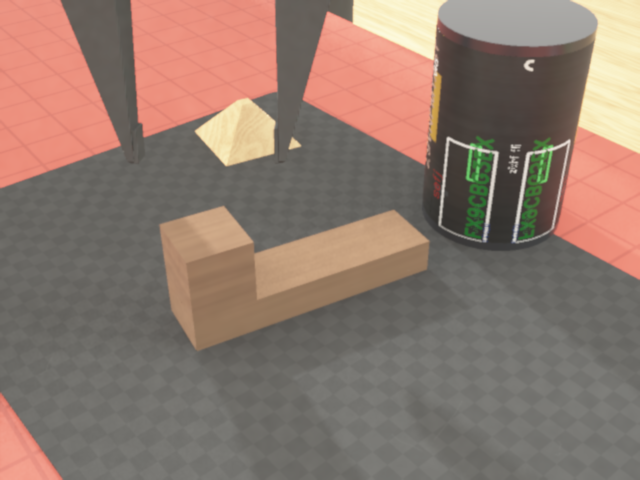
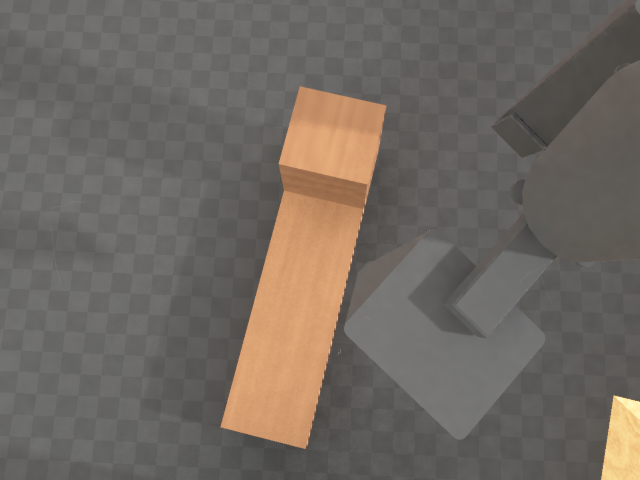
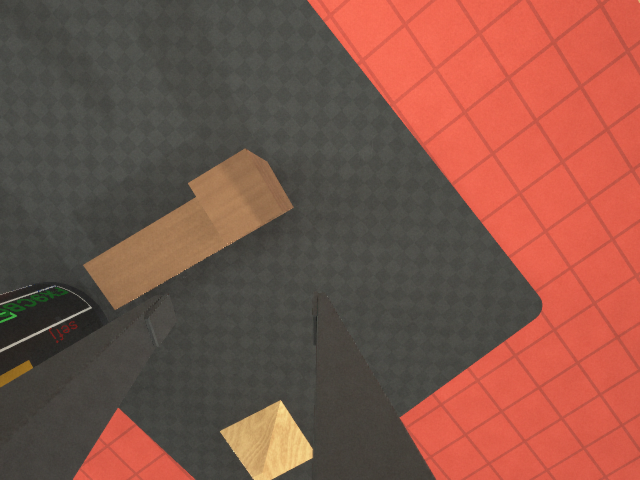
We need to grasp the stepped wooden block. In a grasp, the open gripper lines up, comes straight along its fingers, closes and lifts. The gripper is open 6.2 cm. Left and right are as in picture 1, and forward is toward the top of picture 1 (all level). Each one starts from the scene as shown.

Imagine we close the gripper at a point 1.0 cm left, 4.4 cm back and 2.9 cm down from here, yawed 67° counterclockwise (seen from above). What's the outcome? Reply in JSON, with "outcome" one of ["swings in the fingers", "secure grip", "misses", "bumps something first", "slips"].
{"outcome": "slips"}

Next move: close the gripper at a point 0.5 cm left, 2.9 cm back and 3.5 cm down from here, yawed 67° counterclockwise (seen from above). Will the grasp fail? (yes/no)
yes

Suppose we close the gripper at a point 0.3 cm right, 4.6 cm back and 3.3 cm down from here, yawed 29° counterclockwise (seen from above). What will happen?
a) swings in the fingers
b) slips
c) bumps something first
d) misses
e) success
e
